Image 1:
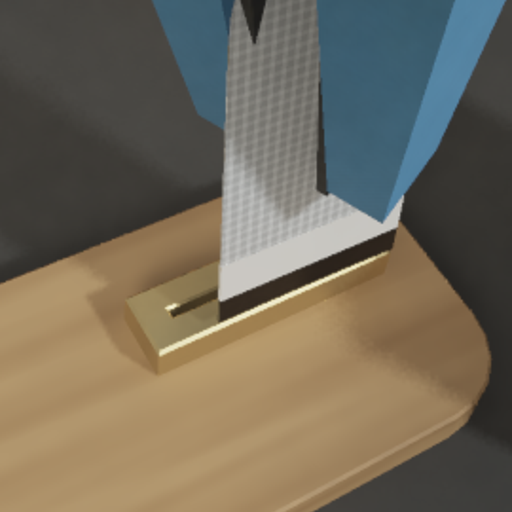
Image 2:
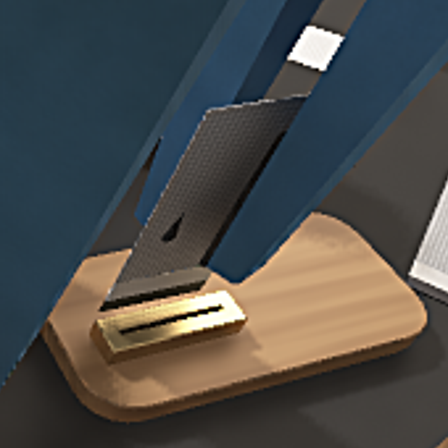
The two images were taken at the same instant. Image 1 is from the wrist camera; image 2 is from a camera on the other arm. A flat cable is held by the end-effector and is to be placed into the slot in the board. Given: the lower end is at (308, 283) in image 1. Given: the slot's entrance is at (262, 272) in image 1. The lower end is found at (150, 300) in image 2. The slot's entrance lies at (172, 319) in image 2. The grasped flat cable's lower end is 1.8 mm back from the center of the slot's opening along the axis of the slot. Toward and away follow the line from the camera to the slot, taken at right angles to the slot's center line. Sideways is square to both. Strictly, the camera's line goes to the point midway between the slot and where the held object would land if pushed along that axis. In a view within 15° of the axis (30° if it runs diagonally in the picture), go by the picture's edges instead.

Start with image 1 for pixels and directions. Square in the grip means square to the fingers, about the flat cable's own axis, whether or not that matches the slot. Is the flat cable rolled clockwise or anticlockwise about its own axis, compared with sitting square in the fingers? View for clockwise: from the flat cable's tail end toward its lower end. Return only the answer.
clockwise

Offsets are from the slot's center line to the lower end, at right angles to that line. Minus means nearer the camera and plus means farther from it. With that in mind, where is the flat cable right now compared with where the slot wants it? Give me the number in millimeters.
-1.4 mm

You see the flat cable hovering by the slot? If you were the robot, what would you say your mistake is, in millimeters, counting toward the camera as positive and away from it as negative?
+1.4 mm

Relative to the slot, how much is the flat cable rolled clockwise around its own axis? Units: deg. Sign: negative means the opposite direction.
+1

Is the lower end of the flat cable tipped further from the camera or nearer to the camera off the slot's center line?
nearer

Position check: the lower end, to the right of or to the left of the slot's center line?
right

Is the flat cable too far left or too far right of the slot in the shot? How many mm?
Right, 5.5 mm
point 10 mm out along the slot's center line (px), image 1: (271, 222)
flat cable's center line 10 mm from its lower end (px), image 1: (315, 227)
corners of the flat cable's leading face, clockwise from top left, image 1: (221, 318), (386, 247), (389, 250), (223, 321)
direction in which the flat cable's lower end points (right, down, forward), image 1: [-0.07, 0.68, 0.73]
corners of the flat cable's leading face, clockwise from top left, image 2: (101, 310), (196, 289), (197, 291), (102, 311)
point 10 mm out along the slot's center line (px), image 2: (189, 287)
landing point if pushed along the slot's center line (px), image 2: (147, 306)
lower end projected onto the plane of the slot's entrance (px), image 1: (306, 291)
